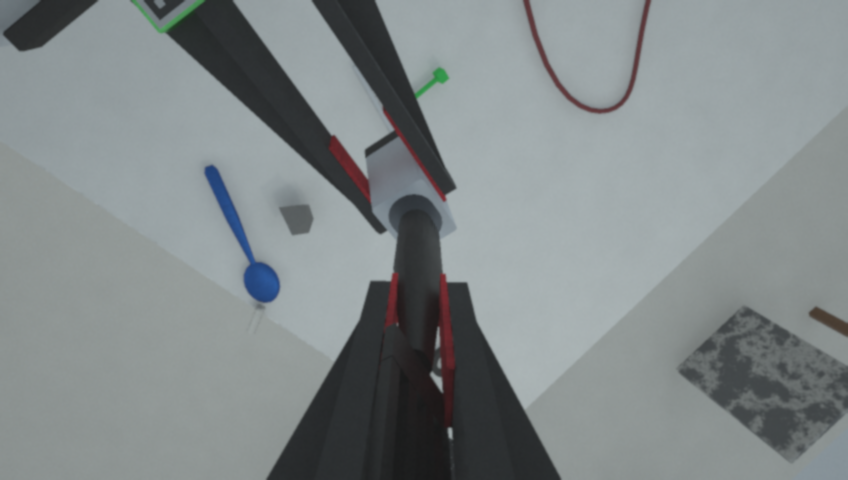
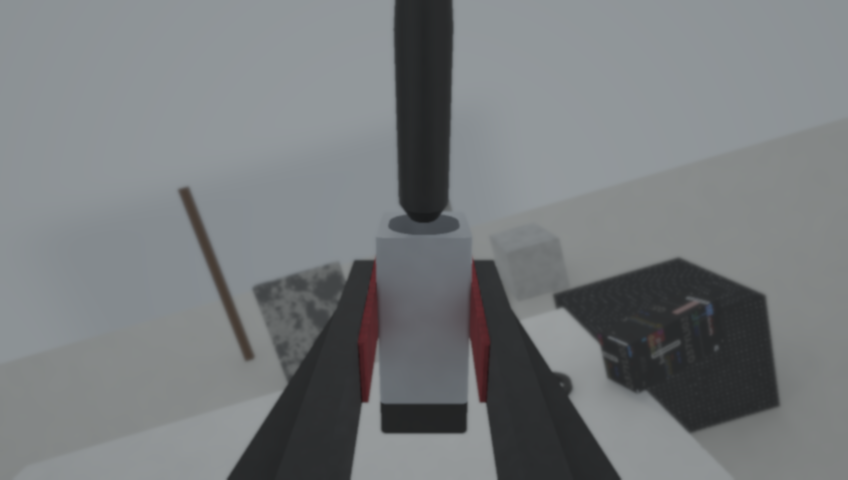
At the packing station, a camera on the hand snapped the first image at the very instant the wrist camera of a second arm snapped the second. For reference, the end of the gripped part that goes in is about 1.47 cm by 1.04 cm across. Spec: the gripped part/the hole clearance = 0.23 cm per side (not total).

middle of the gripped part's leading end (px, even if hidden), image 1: x=419, y=226
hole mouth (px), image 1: x=415, y=219
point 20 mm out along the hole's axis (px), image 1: x=425, y=256
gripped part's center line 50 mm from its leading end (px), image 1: x=418, y=300
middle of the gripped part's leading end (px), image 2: x=424, y=212
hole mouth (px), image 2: x=423, y=223
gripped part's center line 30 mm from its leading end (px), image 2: x=424, y=69
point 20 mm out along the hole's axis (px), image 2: x=423, y=126
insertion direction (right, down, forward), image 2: [0.00, 0.96, 0.27]
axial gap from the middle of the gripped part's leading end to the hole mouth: 2 mm
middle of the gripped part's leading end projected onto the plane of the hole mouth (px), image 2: x=424, y=221
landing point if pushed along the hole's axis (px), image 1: x=418, y=223

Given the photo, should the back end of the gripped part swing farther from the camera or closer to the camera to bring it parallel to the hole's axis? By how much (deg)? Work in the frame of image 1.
farther, 16°

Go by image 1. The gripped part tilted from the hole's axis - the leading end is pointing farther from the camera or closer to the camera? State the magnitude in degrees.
farther, 16°

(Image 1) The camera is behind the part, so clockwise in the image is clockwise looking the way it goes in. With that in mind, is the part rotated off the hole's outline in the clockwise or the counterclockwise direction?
It's rotated off in the clockwise direction.

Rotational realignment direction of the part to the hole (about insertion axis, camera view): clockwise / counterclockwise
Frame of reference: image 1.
counterclockwise

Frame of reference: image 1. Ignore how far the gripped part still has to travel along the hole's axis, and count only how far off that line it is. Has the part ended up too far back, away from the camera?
Yes

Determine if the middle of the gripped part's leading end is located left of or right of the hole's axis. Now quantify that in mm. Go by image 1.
right, 1 mm

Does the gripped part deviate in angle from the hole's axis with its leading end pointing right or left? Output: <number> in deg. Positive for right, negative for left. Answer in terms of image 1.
5

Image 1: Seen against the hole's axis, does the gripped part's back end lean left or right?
left

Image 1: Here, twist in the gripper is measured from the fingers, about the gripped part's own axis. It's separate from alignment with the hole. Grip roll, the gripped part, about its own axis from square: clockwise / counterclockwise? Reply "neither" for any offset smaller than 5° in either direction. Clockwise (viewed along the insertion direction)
counterclockwise
